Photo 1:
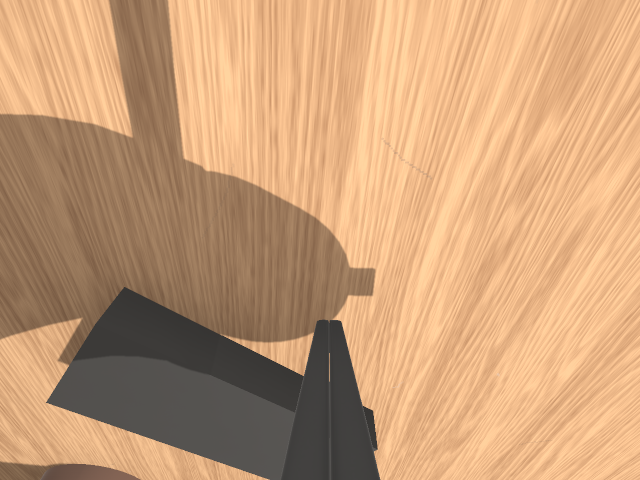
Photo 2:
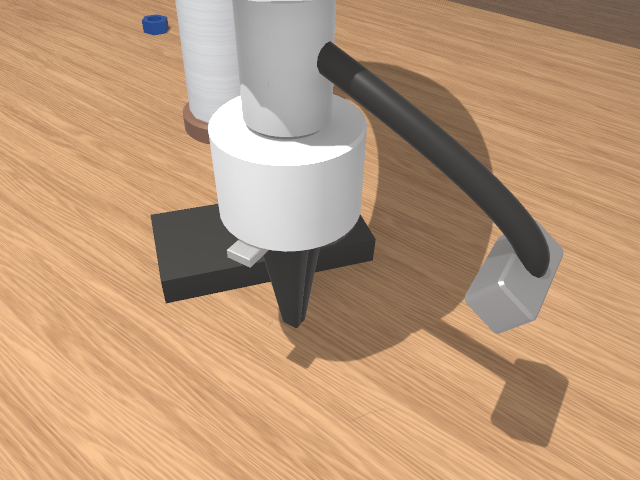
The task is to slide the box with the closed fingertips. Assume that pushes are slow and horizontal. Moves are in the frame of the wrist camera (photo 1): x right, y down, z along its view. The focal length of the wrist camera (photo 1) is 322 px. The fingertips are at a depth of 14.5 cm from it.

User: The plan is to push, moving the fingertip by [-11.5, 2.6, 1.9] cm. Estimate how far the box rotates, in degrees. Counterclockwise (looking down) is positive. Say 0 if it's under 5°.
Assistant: 28

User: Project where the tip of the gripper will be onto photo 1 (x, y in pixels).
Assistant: [103, 366]

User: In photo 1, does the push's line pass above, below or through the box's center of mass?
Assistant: Above it
